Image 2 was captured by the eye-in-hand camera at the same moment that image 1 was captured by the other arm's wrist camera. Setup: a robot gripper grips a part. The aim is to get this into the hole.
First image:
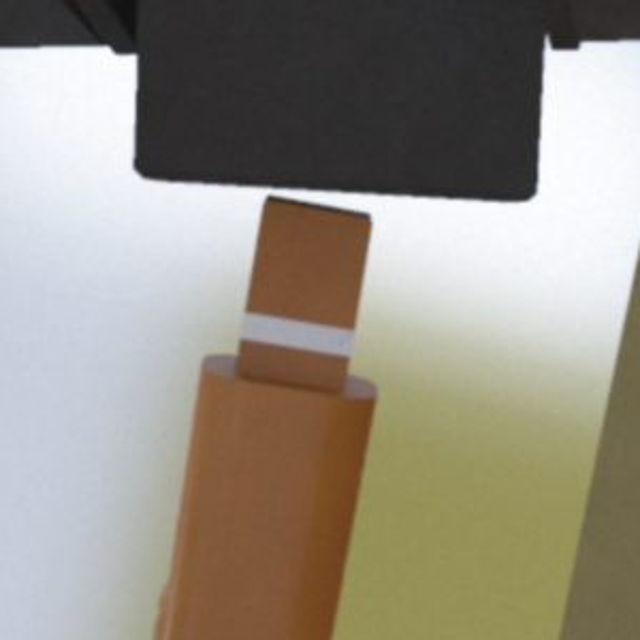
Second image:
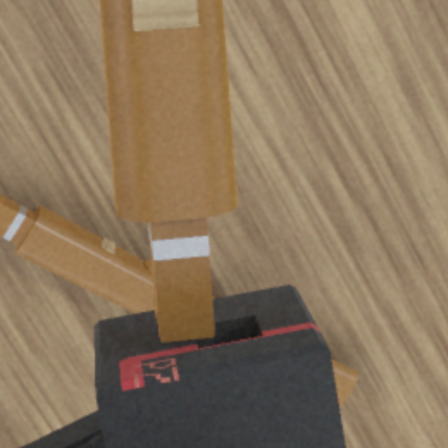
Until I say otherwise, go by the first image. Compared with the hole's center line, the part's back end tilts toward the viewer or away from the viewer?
away

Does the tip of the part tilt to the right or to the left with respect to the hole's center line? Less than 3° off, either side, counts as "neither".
right

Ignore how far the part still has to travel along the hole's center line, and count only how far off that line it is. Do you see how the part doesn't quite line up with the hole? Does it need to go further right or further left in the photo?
It needs to go further left.

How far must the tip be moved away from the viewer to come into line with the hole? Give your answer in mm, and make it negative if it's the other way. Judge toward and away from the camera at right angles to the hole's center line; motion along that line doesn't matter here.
3.1

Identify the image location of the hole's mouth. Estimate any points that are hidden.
(307, 190)

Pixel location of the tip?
(319, 206)

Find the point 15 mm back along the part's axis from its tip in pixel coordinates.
(277, 455)

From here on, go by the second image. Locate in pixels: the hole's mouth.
(227, 331)

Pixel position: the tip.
(184, 326)

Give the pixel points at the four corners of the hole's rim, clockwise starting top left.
(192, 327), (254, 315), (263, 336), (197, 348)

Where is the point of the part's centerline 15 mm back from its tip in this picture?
(170, 138)

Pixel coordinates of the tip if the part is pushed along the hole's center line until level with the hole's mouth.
(186, 337)

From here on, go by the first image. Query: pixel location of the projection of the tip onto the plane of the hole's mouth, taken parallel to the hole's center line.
(319, 191)

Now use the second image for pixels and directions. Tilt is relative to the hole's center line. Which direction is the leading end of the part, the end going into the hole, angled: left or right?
left

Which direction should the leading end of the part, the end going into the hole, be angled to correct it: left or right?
right

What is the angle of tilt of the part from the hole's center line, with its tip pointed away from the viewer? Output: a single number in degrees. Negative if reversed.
7
